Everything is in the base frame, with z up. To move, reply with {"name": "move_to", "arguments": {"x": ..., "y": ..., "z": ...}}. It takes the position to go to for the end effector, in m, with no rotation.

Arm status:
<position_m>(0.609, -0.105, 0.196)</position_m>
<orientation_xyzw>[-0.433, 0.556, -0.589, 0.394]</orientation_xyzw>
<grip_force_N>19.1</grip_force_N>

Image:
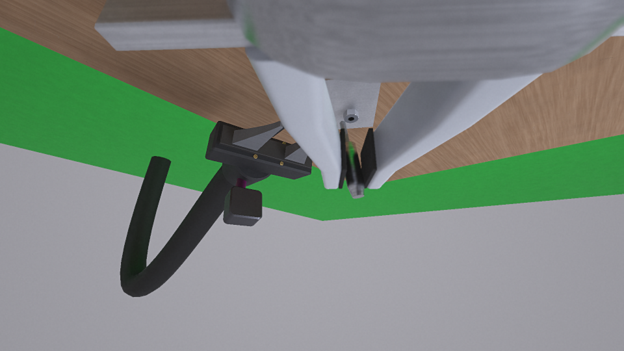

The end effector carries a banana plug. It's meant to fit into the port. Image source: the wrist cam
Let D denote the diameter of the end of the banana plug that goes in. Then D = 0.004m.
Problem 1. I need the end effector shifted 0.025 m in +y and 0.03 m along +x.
{"name": "move_to", "arguments": {"x": 0.639, "y": -0.080, "z": 0.196}}
